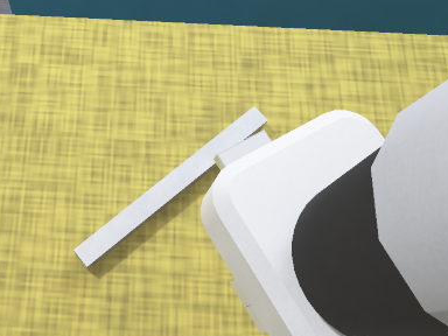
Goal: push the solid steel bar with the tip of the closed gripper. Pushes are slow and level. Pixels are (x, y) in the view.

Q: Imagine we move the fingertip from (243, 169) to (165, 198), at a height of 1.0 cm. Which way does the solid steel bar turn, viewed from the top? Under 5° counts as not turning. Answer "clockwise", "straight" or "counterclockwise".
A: straight
